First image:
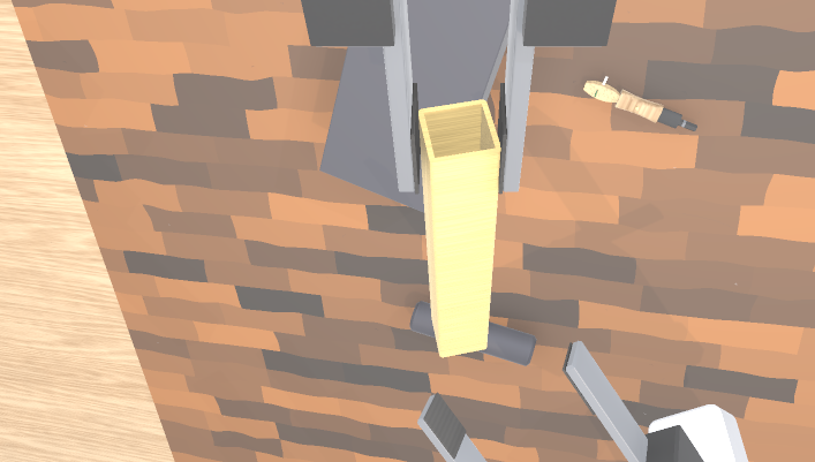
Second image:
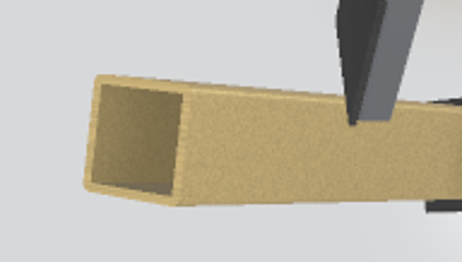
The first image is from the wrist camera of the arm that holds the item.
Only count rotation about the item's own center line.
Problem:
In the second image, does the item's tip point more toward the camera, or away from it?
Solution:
toward
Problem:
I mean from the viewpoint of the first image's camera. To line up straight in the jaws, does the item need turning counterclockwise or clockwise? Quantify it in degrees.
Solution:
clockwise, 12 degrees
